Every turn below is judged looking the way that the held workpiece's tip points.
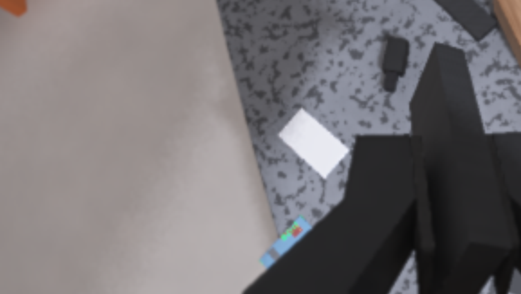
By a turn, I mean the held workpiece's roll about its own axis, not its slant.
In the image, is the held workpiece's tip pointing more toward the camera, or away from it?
away
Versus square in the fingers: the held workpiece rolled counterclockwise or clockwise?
clockwise
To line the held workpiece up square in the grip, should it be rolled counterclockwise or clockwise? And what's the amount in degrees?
counterclockwise, 18°
